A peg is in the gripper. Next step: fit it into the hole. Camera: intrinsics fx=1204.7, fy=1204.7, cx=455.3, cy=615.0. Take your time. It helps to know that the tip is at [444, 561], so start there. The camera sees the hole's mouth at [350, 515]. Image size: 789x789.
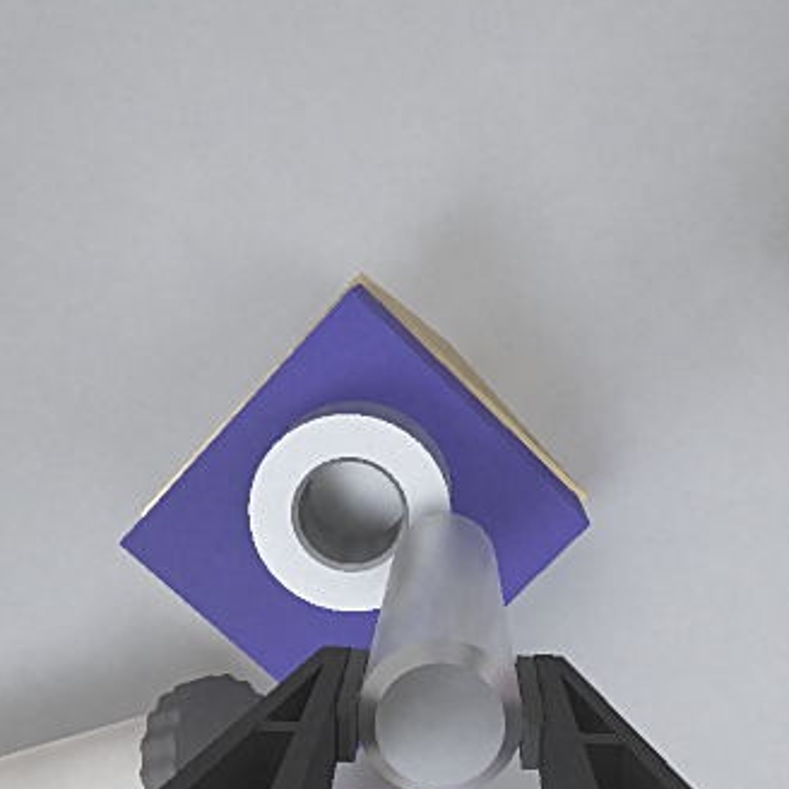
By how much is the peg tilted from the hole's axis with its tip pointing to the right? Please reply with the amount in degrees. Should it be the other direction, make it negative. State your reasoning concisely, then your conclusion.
Tip at [444, 561]
50 mm back along its center line: [442, 655]
If it were straight, that would be at [439, 687]
The difference has a component of 2.9 px to the right
At about 9.39 px/mm, that's 2.9 / 9.39 = 0.3 mm
Its tail end leans asin(0.3 / 50) = 0° that way
Final answer: 0
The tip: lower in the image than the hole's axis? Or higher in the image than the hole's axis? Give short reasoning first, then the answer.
Tip at [444, 561], hole at [350, 515]
Gap along the axis ≈ 1.5 mm
Pushed straight in, it lands at [444, 558]
Its miss has a component of 43.1 px toward the bottom of the picture
Scale that way ≈ 6.62 px/mm
Offset = 43.1 / 6.62 = 6.5 mm
Final answer: Lower
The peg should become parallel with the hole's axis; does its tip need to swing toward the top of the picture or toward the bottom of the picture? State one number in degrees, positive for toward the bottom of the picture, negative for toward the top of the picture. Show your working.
Tip at [444, 561]
50 mm back along its center line: [442, 655]
If it were straight, that would be at [439, 687]
The difference has a component of 32.2 px toward the top of the picture
At about 8.78 px/mm, that's 32.2 / 8.78 = 3.7 mm
Its tail end leans asin(3.7 / 50) = 4° that way, so its tip points toward the bottom of the picture
Final answer: -4
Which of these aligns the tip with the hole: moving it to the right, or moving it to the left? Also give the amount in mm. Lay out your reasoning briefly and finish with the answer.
Tip at [444, 561], hole at [350, 515]
Gap along the axis ≈ 1.5 mm
Pushed straight in, it lands at [444, 558]
Its miss has a component of 94.0 px to the right
Scale that way ≈ 6.82 px/mm
Offset = 94.0 / 6.82 = 13.8 mm
Final answer: Left, 13.8 mm
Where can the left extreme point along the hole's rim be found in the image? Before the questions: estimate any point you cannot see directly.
[297, 515]
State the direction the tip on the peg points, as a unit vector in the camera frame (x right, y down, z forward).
[0.00, -0.24, 0.97]
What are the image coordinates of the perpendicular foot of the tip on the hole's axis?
[349, 517]
